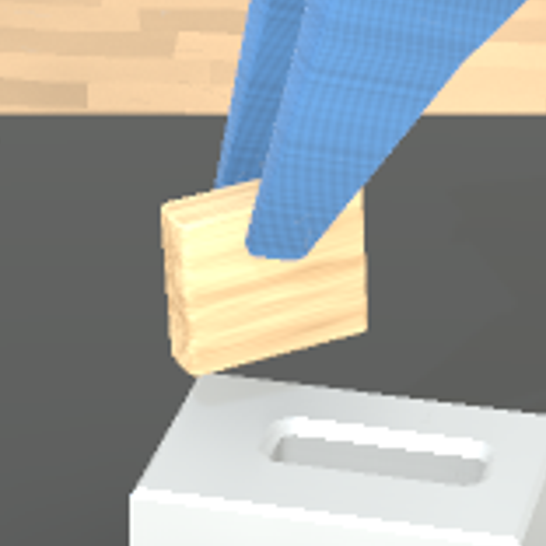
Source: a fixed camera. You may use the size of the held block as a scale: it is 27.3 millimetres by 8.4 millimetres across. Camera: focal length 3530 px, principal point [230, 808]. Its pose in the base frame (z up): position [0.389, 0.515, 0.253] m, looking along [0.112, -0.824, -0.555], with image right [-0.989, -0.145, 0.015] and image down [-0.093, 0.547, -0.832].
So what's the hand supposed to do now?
Swing the held block's upper end 4 degrees to the right and 3 degrees further from the camera, pivoting on its leading end. Roll it 38 degrees clockwise, as seen from its upper end. Move the held block 1.5 cm to the right and 1.7 cm nearer to the camera. Then push it straight in.
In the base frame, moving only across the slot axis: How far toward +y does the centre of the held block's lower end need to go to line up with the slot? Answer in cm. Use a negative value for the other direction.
+1.5
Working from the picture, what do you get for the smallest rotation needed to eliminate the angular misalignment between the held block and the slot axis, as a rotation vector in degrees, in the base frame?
[3, -4, 0]
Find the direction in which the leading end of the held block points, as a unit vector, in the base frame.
[-0.07, -0.06, -1.00]
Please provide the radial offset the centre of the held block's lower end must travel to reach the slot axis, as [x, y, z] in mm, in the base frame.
[-17.0, 15.4, 0.0]
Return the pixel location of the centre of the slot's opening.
[377, 451]
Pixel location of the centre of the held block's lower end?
[270, 343]
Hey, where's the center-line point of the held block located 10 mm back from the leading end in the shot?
[266, 279]
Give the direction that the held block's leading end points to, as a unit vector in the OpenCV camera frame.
[0.06, 0.80, 0.59]
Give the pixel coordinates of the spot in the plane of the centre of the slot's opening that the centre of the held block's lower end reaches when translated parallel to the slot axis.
[269, 390]
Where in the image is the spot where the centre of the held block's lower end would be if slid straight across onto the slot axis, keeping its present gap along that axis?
[379, 403]
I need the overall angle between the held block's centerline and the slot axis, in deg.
5 degrees
